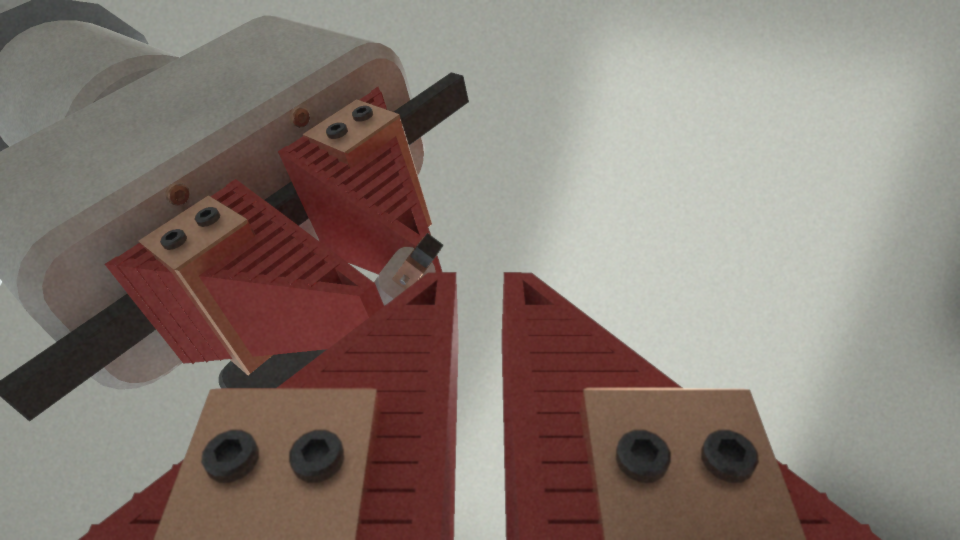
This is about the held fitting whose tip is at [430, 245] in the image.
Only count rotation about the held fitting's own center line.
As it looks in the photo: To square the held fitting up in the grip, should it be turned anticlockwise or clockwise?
Clockwise
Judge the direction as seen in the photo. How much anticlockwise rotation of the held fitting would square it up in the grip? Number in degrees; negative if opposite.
-12
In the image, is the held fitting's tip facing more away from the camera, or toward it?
Toward
